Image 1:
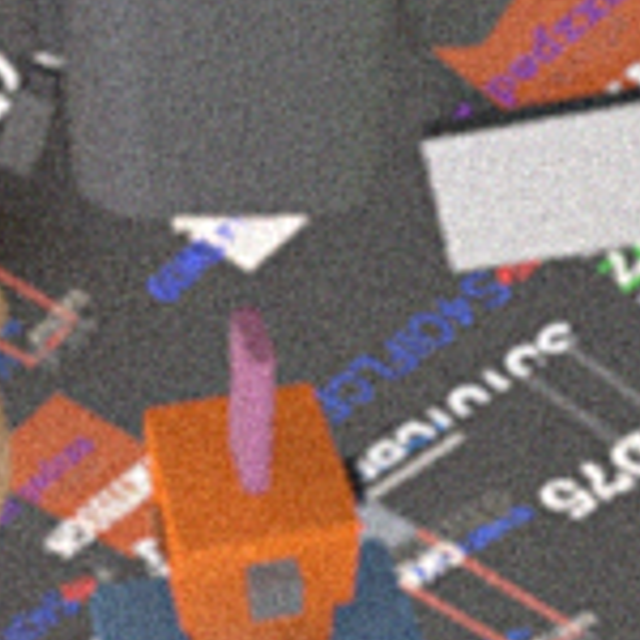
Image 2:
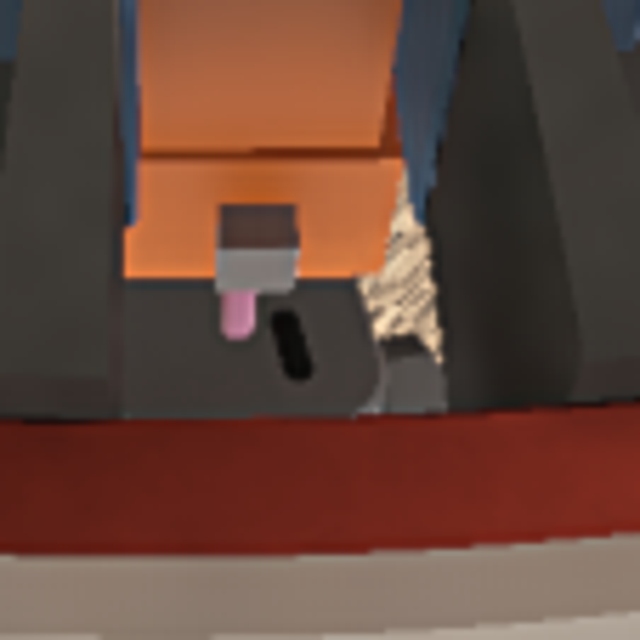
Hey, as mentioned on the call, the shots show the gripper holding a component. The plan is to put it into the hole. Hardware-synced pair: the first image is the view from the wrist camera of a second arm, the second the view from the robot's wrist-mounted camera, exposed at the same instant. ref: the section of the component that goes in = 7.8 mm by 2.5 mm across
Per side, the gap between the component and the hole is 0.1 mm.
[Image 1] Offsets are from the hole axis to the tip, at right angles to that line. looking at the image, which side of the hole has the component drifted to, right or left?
right
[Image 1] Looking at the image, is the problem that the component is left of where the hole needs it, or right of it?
It's right of it.
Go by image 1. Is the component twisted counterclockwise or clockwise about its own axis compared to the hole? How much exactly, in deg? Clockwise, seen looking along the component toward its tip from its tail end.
11 degrees clockwise
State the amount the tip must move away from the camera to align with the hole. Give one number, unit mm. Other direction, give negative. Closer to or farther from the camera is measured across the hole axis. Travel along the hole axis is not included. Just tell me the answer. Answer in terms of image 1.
+4.0
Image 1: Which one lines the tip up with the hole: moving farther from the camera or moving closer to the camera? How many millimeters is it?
4.0 mm farther
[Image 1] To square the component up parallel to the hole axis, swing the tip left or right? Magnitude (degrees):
0 degrees
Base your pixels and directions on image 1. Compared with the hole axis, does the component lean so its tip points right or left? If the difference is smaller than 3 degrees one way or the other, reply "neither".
neither
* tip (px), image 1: (253, 334)
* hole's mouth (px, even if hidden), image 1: (174, 151)
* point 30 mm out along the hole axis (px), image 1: (181, 402)
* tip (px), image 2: (235, 298)
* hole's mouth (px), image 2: (291, 344)
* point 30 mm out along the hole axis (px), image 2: (316, 144)
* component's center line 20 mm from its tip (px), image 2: (247, 147)
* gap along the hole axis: 16.9 mm
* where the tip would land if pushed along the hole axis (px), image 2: (228, 397)
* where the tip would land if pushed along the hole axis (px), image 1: (257, 182)
